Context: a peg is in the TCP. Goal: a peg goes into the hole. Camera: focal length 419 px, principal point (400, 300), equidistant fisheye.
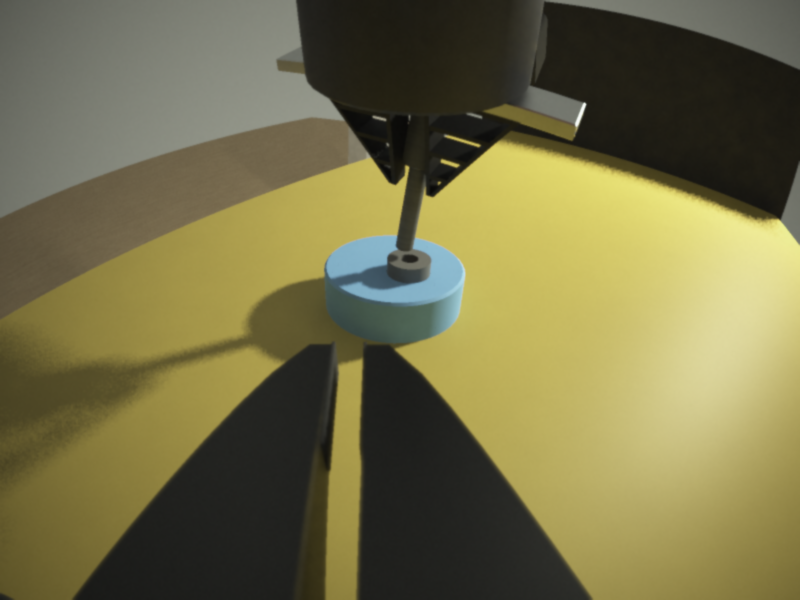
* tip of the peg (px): (404, 247)
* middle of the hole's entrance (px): (409, 258)
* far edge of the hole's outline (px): (409, 254)
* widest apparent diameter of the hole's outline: 19 px
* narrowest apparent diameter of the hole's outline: 9 px
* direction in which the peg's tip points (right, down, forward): [-0.15, 0.79, 0.59]
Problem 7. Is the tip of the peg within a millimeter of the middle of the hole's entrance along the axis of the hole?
no
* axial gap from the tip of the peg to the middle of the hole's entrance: 4.0 mm
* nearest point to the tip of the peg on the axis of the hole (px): (409, 251)
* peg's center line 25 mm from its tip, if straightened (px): (407, 198)
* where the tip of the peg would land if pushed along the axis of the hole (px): (403, 254)
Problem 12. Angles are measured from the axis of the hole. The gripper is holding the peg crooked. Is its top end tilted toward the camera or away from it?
toward
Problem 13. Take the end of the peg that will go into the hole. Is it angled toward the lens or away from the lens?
Away from the lens
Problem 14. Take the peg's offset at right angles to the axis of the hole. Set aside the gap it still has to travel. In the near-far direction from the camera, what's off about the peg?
It's too far from the camera.
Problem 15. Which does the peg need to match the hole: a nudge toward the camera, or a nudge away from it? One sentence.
It needs a nudge toward the camera.
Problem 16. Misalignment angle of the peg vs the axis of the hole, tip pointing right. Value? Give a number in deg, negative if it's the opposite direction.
-6
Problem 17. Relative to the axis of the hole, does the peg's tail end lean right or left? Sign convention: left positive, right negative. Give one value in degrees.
-6
